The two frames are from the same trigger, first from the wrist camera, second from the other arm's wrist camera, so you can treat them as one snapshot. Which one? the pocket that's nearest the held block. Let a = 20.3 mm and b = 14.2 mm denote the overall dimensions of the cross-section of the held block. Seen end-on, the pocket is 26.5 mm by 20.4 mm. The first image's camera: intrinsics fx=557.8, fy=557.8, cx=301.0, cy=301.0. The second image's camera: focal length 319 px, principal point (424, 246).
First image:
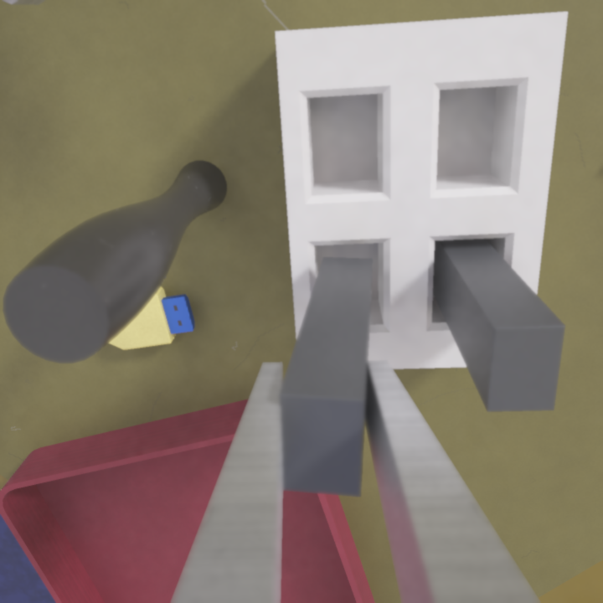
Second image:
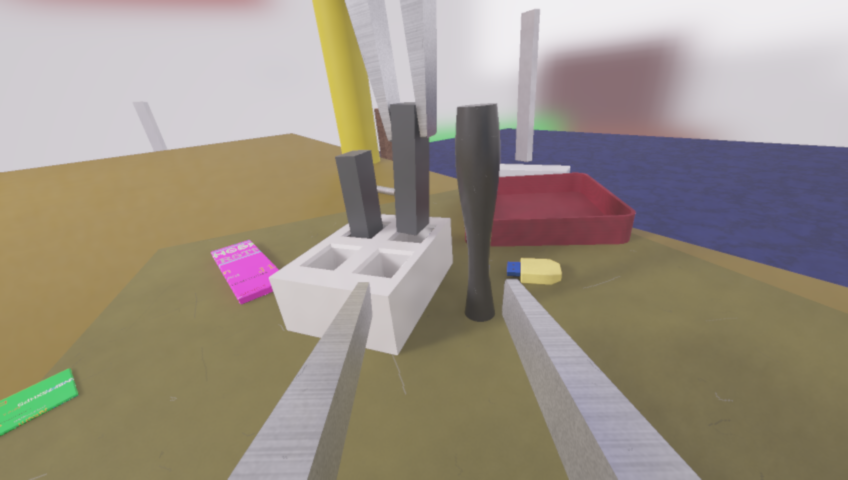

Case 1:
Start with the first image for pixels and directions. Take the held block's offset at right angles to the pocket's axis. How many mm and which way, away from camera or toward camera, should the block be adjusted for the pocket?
0.8 mm away from the camera.
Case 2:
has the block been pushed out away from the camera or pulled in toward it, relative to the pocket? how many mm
pulled in toward the camera, 0.8 mm
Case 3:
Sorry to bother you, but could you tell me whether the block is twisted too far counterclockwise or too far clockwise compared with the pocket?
Clockwise
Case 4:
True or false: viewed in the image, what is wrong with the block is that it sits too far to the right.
False
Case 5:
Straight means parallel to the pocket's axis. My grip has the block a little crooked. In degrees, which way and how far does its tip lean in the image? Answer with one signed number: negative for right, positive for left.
-5°
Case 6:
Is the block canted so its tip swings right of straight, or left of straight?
Right
